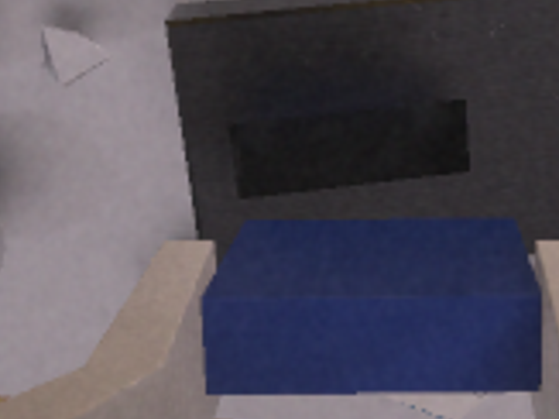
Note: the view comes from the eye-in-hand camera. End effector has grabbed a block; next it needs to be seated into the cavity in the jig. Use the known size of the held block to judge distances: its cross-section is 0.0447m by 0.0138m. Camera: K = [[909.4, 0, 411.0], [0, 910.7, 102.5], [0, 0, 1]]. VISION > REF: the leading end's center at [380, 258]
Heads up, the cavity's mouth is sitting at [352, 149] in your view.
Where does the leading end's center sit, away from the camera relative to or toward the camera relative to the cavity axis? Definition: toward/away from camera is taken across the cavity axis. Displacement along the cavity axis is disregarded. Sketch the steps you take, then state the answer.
Leading end at [380, 258], cavity at [352, 149]
Gap along the axis ≈ 29.1 mm
Pushed straight in, it lands at [365, 196]
Its miss has a component of 48.8 px away from the camera
Scale that way ≈ 4.79 px/mm
Offset = 48.8 / 4.79 = 10.2 mm
Answer: away

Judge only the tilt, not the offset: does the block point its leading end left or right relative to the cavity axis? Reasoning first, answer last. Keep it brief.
Leading end at [380, 258]
30 mm back along its center line: [373, 335]
If it were straight, that would be at [403, 351]
The difference has a component of 25.4 px left
At about 7.39 px/mm, that's 25.4 / 7.39 = 3.4 mm
Its rear end leans asin(3.4 / 30) = 7° that way, so its leading end points right
Answer: right

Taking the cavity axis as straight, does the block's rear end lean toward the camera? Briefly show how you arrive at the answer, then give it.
Leading end at [380, 258]
30 mm back along its center line: [373, 335]
If it were straight, that would be at [403, 351]
The difference has a component of 21.8 px toward the camera
At about 6.54 px/mm, that's 21.8 / 6.54 = 3.3 mm
Its rear end leans asin(3.3 / 30) = 6° that way, so its leading end points away from the camera
Answer: yes

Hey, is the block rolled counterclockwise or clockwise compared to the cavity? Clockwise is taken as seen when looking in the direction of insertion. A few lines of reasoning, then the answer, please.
Across its leading end, its midline runs from [247, 259] to [513, 256]
Matched to the cavity, that would run from [248, 268] to [513, 247]
So it's rolled about 4° clockwise
Answer: clockwise
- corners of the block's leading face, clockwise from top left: [245, 220], [514, 216], [513, 295], [249, 298]
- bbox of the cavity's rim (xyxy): [227, 98, 470, 199]
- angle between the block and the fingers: 11°
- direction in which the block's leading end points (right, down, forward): [0.00, -0.18, 0.98]
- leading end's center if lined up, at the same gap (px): [365, 203]
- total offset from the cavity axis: 10.2 mm
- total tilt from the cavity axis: 9°
